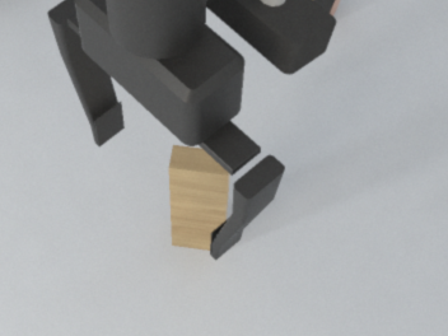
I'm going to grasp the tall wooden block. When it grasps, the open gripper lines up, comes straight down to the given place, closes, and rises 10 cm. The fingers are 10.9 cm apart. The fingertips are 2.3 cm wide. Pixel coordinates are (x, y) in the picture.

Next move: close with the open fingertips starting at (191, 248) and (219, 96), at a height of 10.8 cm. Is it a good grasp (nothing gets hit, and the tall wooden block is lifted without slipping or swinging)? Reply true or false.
true
